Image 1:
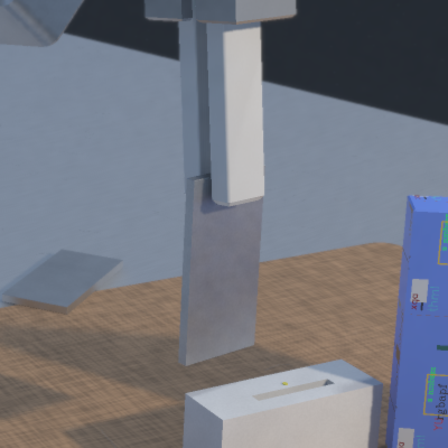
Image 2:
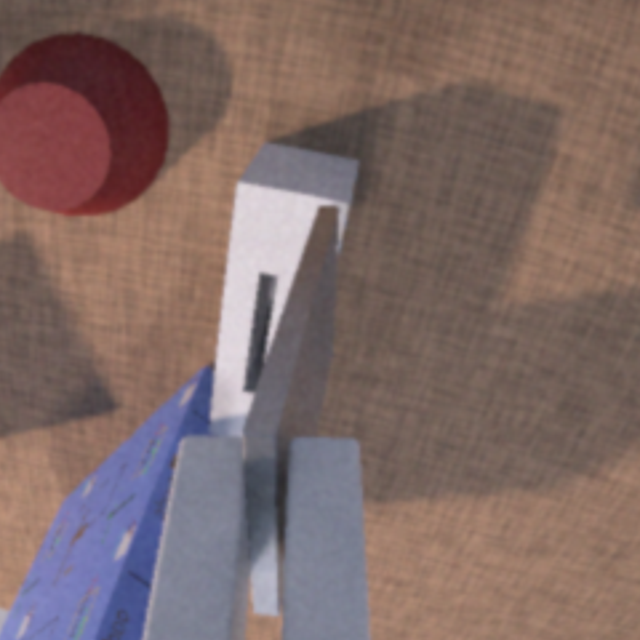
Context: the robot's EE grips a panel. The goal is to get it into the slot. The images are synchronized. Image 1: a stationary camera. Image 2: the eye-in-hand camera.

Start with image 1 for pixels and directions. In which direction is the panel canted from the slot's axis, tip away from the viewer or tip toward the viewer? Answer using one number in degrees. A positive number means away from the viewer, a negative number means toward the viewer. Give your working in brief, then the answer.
If it were straight, the panel would be seen about 66° from end-on
It's seen about 66° from end-on
Its tail end leans 66 - 66 = 0°
Answer: 0
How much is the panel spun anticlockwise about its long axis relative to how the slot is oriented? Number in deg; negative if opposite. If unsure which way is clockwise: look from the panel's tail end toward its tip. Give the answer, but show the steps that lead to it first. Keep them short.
Across its tip, its midline runs from (181, 364) to (250, 343)
Matched to the slot, that would run from (177, 362) to (255, 346)
So it's rolled about 9° anticlockwise
Answer: +9
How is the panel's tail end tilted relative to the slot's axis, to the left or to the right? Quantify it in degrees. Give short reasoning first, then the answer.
Tip at (216, 354)
50 mm back along its center line: (223, 222)
If it were straight, that would be at (223, 222)
The difference has a component of 0.0 px to the right
At about 2.91 px/mm, that's 0.0 / 2.91 = 0.0 mm
Its tail end leans asin(0.0 / 50) = 0° that way
Answer: 0 degrees
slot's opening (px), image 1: (293, 389)
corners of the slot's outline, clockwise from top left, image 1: (251, 395), (327, 378), (335, 383), (258, 400)
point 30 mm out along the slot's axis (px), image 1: (298, 312)
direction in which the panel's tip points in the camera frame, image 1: [0.00, 0.96, 0.28]
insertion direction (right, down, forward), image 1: [0.00, 0.96, 0.28]
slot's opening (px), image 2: (259, 336)
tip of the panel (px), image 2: (326, 282)
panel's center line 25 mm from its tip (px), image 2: (309, 348)
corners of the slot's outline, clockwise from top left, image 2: (259, 272), (278, 275), (259, 395), (242, 391)
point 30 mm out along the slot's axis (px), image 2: (231, 414)
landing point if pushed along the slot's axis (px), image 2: (334, 254)
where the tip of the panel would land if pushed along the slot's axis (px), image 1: (215, 387)
